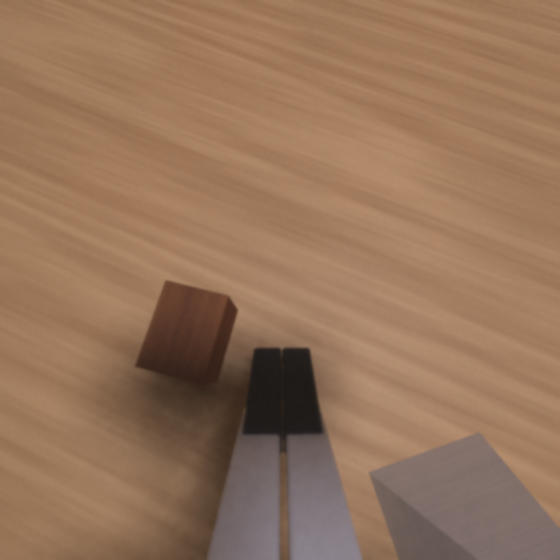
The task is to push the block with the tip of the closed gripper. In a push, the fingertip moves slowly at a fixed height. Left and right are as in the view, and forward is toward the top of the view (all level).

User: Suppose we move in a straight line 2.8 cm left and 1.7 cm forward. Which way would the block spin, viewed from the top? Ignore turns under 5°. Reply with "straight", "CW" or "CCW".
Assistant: CCW

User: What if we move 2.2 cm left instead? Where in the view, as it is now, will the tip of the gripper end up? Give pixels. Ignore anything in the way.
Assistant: (215, 356)

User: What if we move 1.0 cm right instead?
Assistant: (312, 356)
